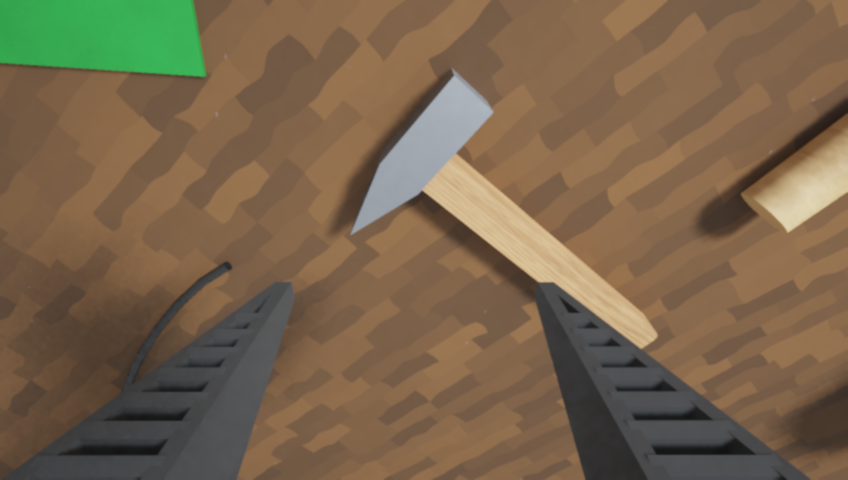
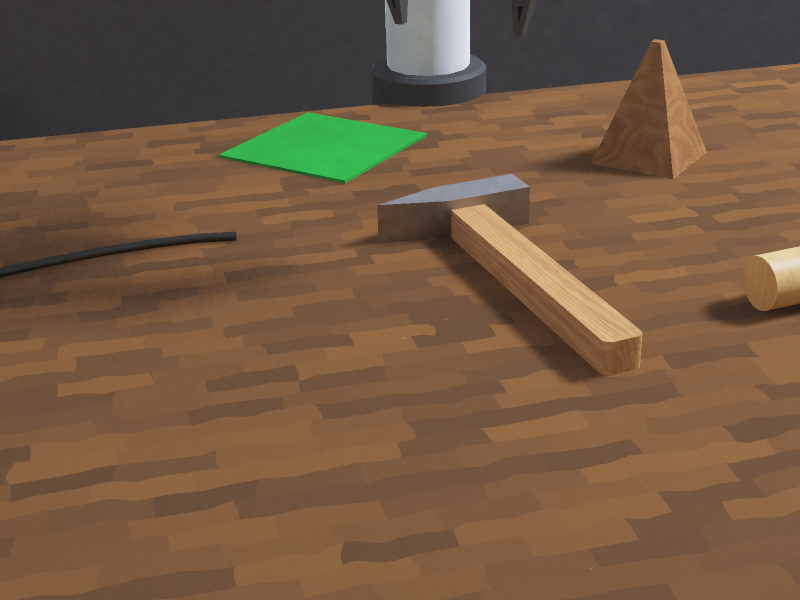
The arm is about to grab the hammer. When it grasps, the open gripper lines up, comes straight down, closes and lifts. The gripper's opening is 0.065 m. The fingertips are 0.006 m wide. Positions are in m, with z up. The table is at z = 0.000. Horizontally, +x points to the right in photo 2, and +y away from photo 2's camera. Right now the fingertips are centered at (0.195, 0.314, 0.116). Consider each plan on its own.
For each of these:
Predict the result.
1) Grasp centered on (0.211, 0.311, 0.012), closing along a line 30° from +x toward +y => It's held firmly, and lifts cleanly.
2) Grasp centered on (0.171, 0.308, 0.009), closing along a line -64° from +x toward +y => It's held firmly, and lifts cleanly.
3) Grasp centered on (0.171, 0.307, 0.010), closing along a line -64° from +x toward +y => It's held firmly, and lifts cleanly.
